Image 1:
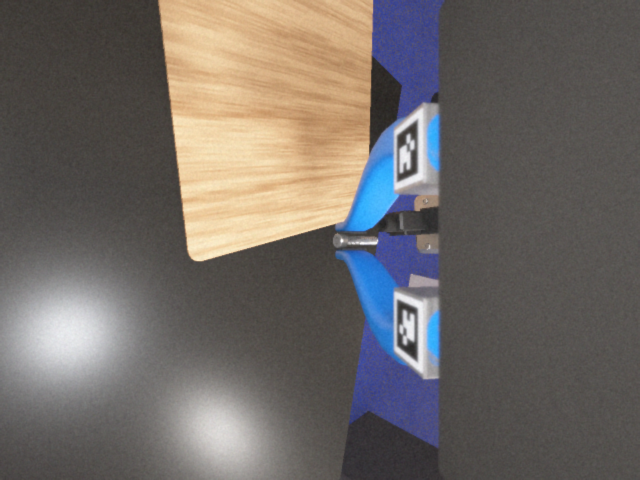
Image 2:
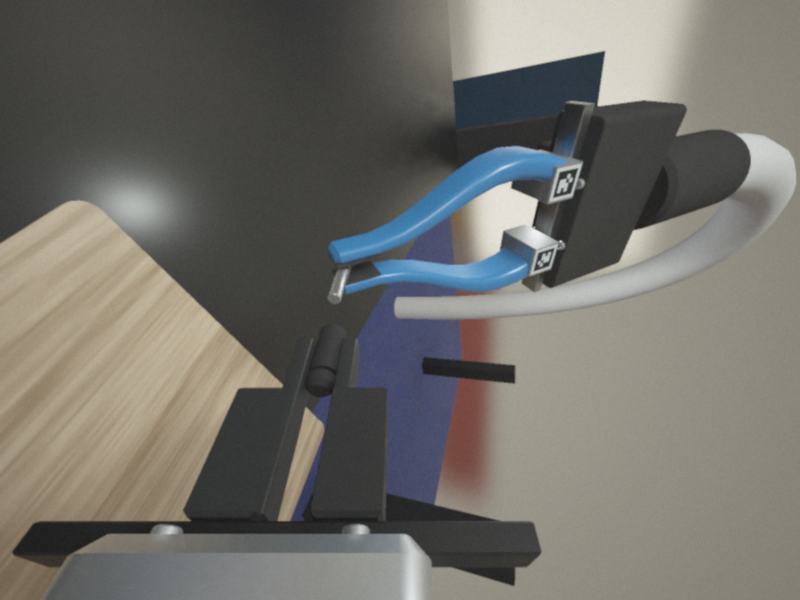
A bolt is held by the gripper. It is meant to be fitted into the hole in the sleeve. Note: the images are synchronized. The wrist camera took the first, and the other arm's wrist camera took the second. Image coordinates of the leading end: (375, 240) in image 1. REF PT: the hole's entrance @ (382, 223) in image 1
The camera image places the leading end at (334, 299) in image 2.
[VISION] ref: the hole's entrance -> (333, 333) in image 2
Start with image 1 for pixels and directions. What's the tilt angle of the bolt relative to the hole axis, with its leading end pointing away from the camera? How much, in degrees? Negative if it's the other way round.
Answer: 1
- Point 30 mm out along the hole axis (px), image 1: (345, 223)
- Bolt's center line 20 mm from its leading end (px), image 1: (350, 240)
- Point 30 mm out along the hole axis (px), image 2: (345, 284)
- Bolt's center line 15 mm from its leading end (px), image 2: (341, 276)
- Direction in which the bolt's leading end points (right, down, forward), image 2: [-0.04, 0.61, -0.79]
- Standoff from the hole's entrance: 7 mm
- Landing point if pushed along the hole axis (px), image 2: (330, 312)
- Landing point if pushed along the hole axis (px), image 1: (383, 240)
